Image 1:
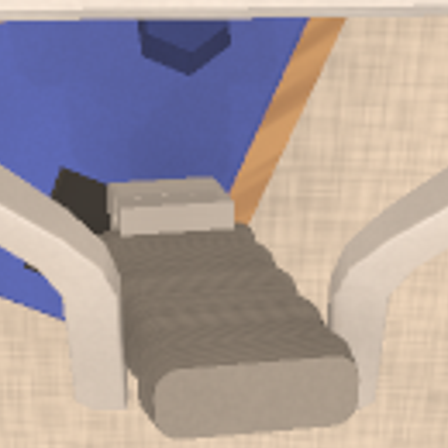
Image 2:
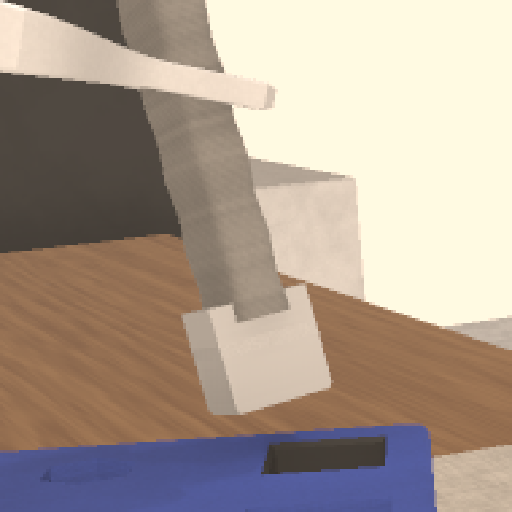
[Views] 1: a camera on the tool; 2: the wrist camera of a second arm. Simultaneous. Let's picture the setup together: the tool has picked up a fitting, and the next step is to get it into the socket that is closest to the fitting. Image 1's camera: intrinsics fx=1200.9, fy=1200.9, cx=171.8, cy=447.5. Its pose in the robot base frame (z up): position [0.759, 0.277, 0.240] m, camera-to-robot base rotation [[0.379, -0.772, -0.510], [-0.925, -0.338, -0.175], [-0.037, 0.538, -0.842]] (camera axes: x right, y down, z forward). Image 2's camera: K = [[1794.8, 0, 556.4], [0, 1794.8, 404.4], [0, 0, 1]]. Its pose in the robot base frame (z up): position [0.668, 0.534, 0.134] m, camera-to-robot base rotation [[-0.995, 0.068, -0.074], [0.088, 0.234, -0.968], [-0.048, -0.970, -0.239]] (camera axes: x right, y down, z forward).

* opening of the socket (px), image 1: (96, 239)
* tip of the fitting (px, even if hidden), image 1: (161, 230)
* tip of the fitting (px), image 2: (271, 401)
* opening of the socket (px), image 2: (325, 454)
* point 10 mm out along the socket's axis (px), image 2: (320, 391)
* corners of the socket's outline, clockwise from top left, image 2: (274, 444), (381, 437), (380, 465), (267, 473)
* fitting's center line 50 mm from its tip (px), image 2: (182, 87)
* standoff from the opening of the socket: 7.0 mm
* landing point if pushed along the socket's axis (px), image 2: (274, 444)
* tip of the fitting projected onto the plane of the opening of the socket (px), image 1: (163, 213)
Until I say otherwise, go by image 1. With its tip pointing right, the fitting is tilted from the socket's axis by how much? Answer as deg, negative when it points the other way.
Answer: -9
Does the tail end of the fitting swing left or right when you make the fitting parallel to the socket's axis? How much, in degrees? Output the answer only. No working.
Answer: left, 9°
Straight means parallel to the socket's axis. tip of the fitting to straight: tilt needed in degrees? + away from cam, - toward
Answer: -10°
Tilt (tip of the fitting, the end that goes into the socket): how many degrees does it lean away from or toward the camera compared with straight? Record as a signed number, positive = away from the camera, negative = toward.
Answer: 10°
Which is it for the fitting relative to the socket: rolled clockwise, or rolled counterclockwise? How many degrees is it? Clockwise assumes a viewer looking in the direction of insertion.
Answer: counterclockwise, 23°
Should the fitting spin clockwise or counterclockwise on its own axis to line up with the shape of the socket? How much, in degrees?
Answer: clockwise, 23°
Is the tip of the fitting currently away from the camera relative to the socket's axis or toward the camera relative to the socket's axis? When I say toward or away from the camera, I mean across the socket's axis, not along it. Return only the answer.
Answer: toward
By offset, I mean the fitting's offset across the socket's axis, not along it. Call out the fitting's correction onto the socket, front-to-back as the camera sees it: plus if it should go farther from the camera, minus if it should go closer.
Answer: +6.4 mm
